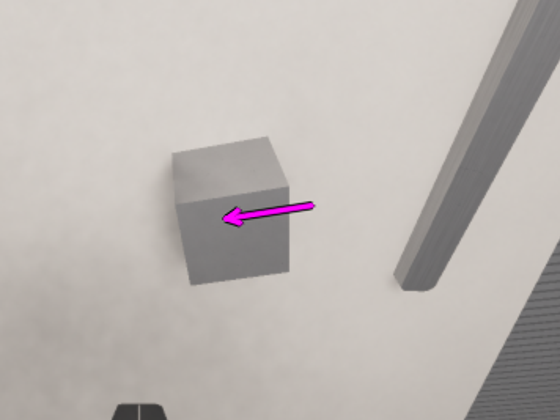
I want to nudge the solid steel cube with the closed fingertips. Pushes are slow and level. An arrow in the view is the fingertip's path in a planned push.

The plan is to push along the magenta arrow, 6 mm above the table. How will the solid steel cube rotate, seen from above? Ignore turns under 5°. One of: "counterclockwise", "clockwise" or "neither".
clockwise
